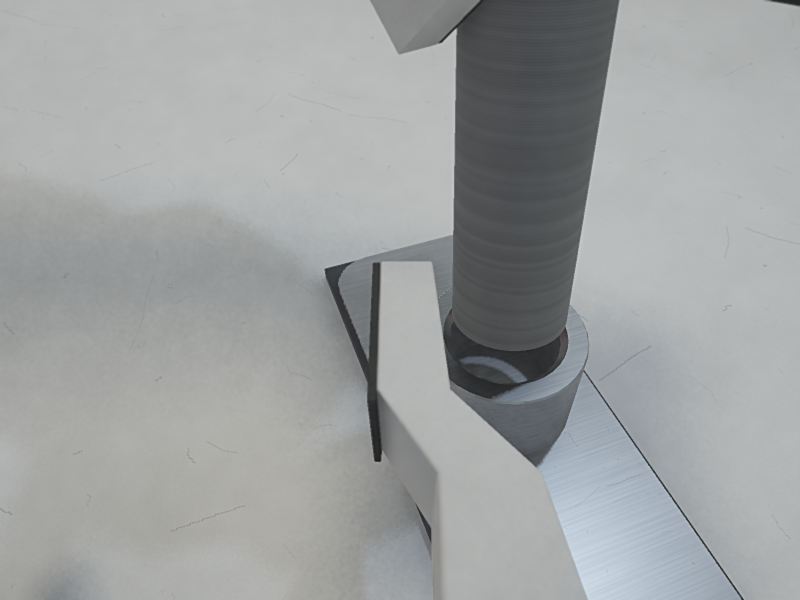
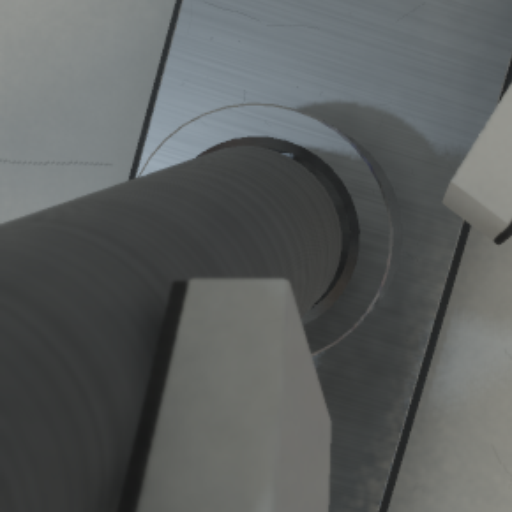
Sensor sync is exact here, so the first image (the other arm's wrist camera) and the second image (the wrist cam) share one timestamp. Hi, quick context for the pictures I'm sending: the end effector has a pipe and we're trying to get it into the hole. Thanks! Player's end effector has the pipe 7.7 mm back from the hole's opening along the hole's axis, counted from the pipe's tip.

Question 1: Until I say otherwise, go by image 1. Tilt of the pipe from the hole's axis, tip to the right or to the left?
Right
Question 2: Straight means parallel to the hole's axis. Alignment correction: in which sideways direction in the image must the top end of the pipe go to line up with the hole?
Right
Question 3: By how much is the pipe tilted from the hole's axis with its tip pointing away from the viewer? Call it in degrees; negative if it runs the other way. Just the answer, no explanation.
-8
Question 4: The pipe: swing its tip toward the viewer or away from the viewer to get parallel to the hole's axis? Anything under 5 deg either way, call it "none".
Away
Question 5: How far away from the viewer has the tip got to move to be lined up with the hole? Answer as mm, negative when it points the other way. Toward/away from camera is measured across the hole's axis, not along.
0.0
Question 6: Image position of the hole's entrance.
[505, 333]
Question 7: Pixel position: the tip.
[508, 312]
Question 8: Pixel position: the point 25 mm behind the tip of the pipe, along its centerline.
[517, 218]
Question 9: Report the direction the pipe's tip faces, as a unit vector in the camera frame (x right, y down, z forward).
[0.03, 0.79, 0.62]
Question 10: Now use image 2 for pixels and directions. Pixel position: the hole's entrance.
[260, 236]
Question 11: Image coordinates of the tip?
[250, 237]
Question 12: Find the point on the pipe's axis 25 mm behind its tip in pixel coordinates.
[200, 270]
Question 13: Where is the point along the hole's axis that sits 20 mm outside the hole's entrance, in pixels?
[234, 239]
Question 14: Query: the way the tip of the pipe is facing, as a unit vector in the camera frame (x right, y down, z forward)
[0.00, -0.25, 0.97]
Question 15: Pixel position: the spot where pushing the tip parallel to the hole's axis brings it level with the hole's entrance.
[260, 236]
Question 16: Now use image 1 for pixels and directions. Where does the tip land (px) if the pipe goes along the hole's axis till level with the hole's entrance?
[505, 333]
